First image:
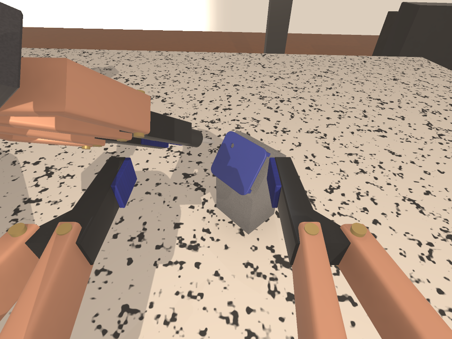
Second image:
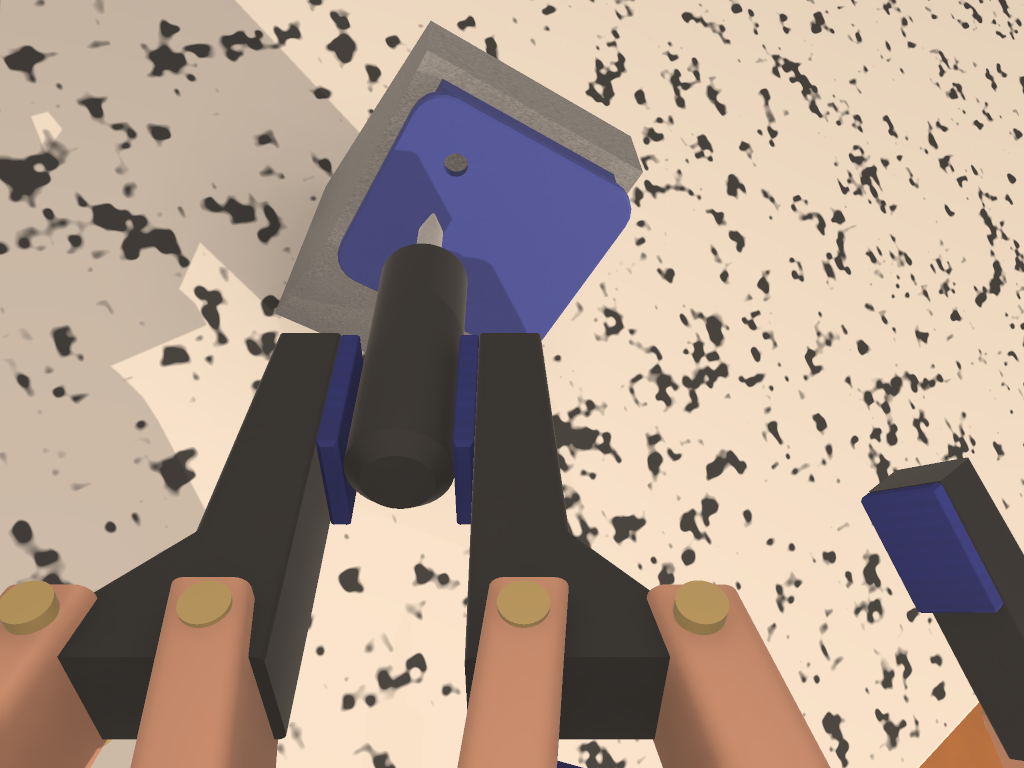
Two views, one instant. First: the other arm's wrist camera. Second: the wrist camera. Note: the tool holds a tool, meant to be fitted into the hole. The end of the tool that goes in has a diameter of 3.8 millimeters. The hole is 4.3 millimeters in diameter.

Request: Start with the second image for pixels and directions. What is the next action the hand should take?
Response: Swing the tool's rear end 2 degrees nearer to the camera, pivoting on its tip. Move the tool 3.3 mm to the right. Then push it straight in.
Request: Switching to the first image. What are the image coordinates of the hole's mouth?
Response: [231, 145]
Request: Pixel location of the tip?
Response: [214, 142]
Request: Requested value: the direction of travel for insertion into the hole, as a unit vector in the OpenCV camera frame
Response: [0.60, 0.08, 0.79]
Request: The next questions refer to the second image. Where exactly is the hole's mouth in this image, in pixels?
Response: [455, 165]
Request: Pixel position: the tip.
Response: [433, 214]
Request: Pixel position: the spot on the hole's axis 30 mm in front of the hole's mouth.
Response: [453, 251]
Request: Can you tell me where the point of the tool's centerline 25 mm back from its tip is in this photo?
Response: [421, 305]
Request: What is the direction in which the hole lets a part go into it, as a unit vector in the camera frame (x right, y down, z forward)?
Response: [-0.04, -0.61, 0.79]
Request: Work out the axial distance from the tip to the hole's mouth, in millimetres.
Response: 18.1
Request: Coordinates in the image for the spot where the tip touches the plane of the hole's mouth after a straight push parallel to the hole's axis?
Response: [436, 166]
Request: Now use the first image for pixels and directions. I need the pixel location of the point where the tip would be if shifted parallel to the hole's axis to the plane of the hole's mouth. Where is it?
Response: [228, 145]
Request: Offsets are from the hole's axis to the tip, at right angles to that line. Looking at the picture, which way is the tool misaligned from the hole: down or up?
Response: Down
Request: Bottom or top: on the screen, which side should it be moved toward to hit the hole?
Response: top
